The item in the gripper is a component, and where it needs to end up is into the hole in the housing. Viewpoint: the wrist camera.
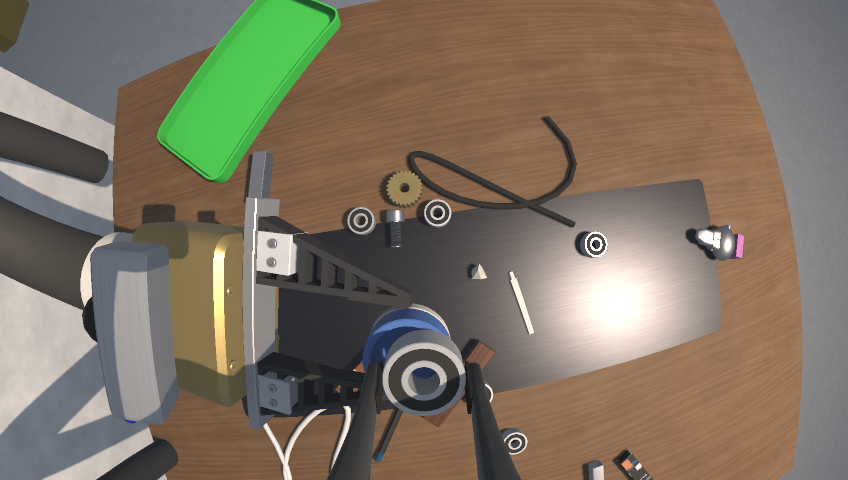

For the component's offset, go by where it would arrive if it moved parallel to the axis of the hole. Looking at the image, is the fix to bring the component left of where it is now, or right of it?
The fix is to bring it left.
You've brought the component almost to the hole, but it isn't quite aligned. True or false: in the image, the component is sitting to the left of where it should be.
False
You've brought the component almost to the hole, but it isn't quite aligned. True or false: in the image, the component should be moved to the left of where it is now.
True
